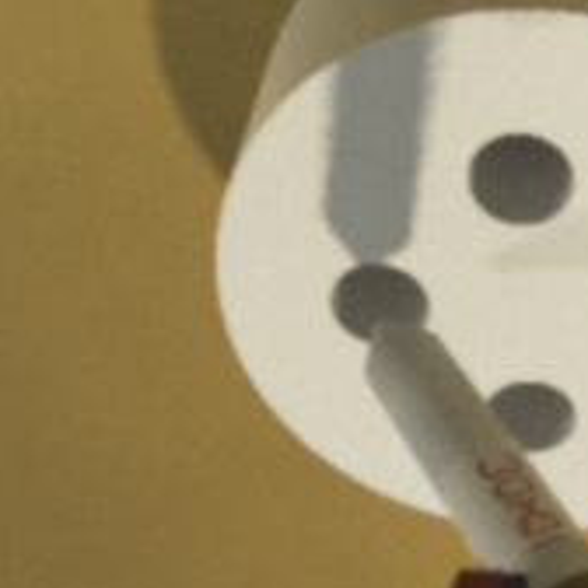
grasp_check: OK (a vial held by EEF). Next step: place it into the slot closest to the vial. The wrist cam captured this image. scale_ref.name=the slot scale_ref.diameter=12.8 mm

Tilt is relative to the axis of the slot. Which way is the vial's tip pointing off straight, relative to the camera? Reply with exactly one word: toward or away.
away

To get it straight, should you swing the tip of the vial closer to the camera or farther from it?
closer

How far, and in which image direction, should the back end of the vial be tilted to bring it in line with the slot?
21.6° to the left

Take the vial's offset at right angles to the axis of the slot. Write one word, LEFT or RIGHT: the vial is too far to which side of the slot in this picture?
RIGHT

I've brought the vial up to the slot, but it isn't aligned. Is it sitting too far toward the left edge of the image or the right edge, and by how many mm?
The right edge, 0.8 mm

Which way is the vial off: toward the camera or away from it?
Toward the camera, 2.9 mm.

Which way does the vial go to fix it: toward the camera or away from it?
Away from the camera, 2.9 mm.
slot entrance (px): (380, 305)
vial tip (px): (382, 329)
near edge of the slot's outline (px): (387, 264)
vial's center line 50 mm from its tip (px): (538, 559)
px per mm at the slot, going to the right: 8.1
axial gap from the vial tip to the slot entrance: 8.4 mm
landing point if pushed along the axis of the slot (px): (389, 288)
